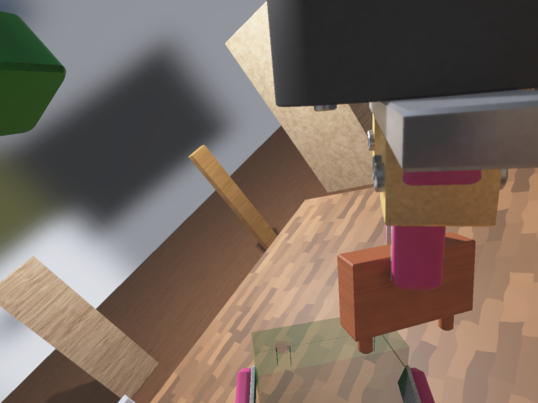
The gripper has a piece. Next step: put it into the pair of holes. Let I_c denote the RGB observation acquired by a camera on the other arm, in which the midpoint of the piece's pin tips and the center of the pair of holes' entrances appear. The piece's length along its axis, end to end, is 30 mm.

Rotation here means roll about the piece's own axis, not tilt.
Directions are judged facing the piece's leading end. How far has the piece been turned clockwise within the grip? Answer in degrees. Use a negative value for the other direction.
+31
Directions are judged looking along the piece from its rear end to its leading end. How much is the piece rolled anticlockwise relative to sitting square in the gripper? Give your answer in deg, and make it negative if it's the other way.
+31
